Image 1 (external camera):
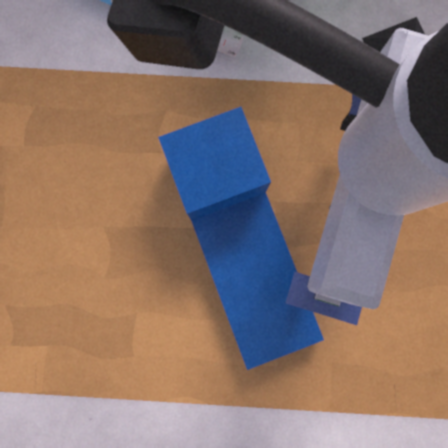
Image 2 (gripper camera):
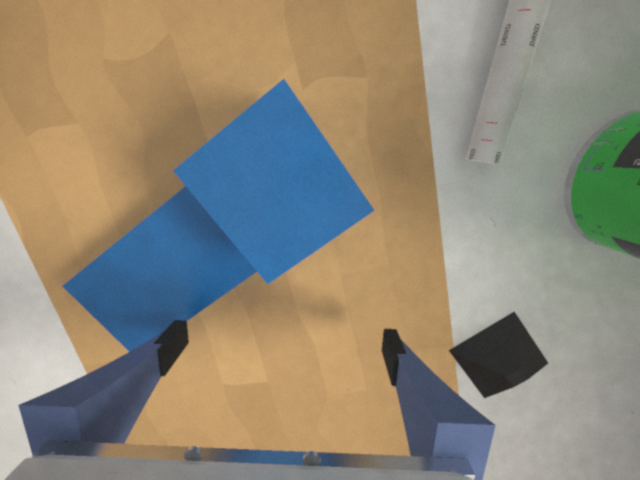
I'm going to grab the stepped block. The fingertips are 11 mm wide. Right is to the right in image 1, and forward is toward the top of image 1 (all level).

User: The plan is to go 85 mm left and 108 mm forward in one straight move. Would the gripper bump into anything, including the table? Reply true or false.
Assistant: true
